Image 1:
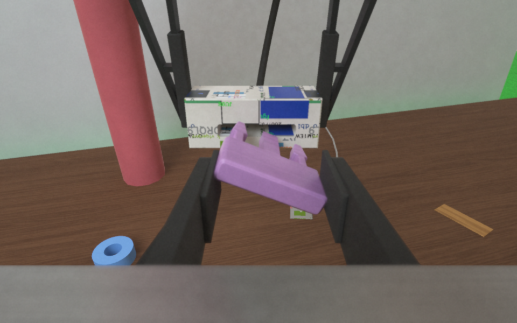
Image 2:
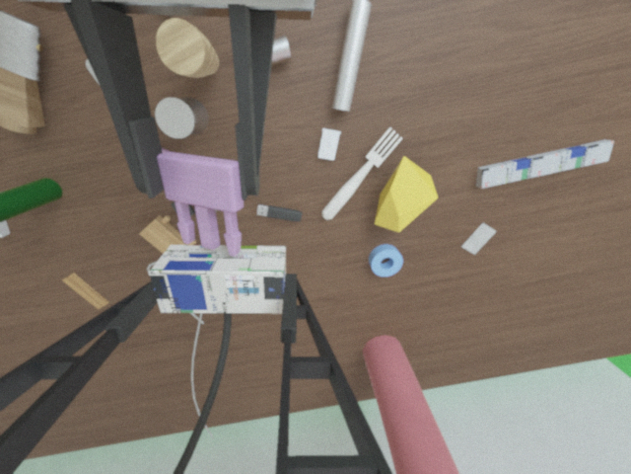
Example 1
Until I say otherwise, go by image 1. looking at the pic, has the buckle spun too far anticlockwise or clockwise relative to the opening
clockwise
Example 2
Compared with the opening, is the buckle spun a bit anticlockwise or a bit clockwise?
clockwise
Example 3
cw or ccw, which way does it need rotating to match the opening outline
ccw
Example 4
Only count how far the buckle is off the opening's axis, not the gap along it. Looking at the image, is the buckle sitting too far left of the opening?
No
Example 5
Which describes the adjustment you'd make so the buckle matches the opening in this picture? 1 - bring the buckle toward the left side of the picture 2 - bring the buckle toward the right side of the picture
1
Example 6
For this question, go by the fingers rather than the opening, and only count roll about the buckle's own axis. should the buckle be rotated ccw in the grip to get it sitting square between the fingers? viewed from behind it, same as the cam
yes
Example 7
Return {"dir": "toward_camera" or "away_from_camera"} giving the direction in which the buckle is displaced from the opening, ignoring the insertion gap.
{"dir": "away_from_camera"}
